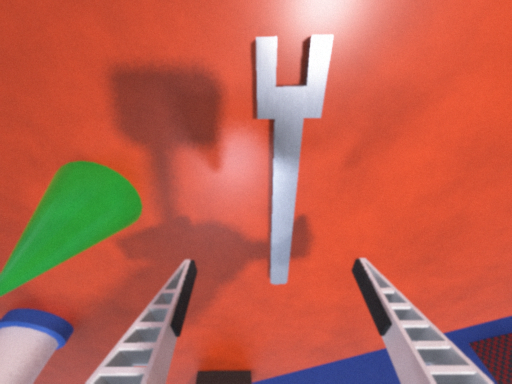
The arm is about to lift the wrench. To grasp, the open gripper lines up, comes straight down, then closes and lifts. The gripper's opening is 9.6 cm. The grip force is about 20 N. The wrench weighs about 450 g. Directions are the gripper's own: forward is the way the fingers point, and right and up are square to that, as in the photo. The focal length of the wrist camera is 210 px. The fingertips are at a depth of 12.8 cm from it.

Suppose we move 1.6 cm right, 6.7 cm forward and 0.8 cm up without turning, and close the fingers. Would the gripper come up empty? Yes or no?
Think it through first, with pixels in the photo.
Open fingertips: [231, 194] and [343, 193]
Their height above the table: 0.6 cm
Way in: clear.
The fingers overlap it by 0.5 cm from their tips.
Width at the pads: 1.8 cm
Once gripped, the pads press on it head-on.
Weight: about 450 g
Center of mass: [283, 189], 0.4 cm horizontally from the middle of where it's gripped
The pads can hold that.
Answer: No

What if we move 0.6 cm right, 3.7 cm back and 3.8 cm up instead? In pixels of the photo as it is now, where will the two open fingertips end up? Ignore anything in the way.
[171, 283] and [434, 281]

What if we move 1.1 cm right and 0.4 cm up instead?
[213, 261] and [373, 260]

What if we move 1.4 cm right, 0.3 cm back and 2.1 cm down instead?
[221, 289] and [368, 288]

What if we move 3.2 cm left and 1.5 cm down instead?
[151, 280] and [297, 279]
